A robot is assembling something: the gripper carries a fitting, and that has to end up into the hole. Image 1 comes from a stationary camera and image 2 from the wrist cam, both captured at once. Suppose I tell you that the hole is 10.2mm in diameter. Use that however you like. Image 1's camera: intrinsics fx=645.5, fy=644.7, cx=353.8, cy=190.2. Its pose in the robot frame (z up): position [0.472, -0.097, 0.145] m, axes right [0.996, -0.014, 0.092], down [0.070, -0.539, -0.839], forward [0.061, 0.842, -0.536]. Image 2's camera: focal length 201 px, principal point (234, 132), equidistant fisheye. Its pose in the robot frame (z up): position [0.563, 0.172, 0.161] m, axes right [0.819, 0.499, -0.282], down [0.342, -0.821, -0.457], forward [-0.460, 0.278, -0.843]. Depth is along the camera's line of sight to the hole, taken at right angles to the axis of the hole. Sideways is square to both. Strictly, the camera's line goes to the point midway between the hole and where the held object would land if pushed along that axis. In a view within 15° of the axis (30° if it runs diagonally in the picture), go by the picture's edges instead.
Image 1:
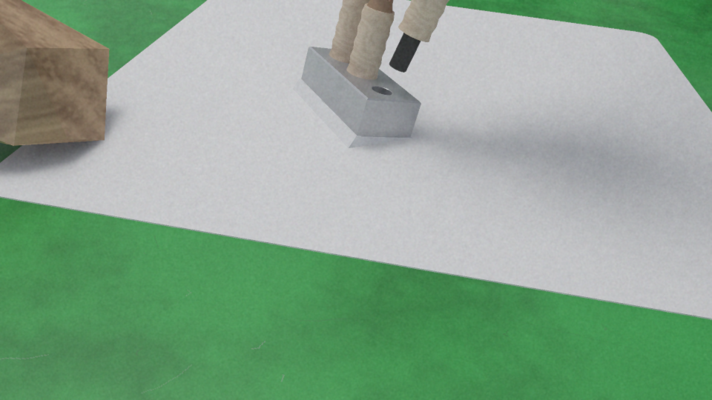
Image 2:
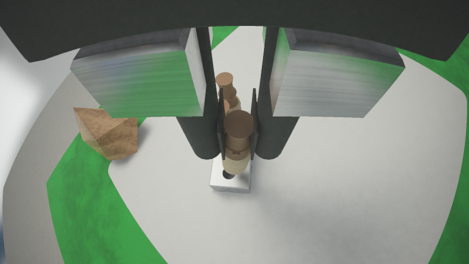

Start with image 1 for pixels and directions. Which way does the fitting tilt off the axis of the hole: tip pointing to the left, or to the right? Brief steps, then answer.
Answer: Tip at (397, 68)
30 mm back along its center line: (425, 8)
If it were straight, that would be at (416, 5)
The difference has a component of 10.5 px to the right
At about 2.22 px/mm, that's 10.5 / 2.22 = 4.7 mm
Its back end leans asin(4.7 / 30) = 9° that way, so its tip points to the left
Answer: Left
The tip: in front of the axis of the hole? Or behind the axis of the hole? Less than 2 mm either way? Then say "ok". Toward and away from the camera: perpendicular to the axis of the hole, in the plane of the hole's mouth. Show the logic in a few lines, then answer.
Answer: Image 1: tip at (397, 68), hole at (382, 90)
Image 2: tip at (234, 168), hole at (228, 173)
Let g be the gap along the axis, d the offset away from image 1's camera, and s the offset to the right in image 1
s ≈ 3.9 mm
In image 1 it looks 12.0 mm out along the axis: 0.95 g + 0.3 d = 12.0
In image 2 it looks 4.8 mm across the axis (right is positive): 0.91 d + 0.4 s = 4.8
Solving: g = 11.5 mm, d = 3.6 mm
Answer: Behind
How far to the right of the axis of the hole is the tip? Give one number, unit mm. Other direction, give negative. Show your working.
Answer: Tip at (397, 68), hole at (382, 90)
Gap along the axis ≈ 11.5 mm
Pushed straight in, it lands at (390, 90)
Its miss has a component of 8.1 px to the right
Scale that way ≈ 2.1 px/mm
Offset = 8.1 / 2.1 = 3.9 mm
Answer: 3.9
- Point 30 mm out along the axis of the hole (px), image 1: (400, 29)
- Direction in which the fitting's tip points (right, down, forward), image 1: [-0.40, 0.81, 0.43]
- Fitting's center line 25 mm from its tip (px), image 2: (235, 159)
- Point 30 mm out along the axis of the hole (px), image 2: (222, 160)
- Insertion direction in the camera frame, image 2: [0.11, 0.46, 0.88]
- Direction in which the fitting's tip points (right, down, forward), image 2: [-0.03, 0.38, 0.92]
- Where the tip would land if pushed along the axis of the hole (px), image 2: (235, 172)
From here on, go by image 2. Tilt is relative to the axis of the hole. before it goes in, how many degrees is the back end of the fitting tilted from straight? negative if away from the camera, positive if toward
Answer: +8°
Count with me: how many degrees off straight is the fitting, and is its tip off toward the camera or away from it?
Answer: 8 degrees, away from the camera.
